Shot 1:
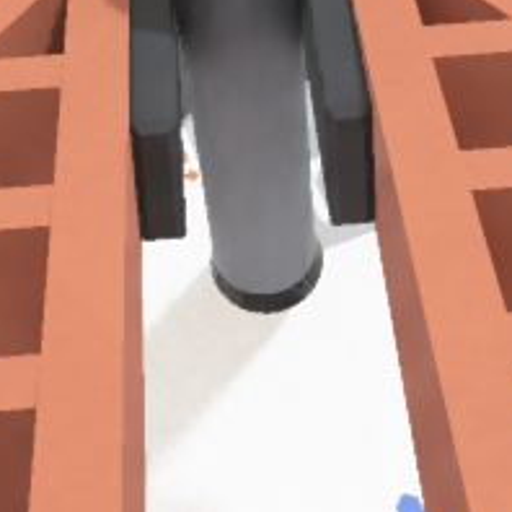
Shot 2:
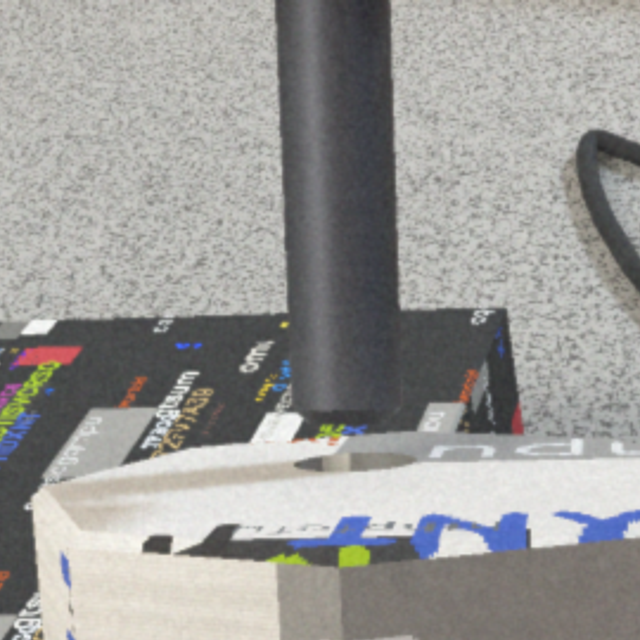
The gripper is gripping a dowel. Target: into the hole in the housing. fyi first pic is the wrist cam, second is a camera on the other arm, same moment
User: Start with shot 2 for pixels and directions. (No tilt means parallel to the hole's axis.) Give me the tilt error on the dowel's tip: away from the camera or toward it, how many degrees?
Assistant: Toward the camera, 4°
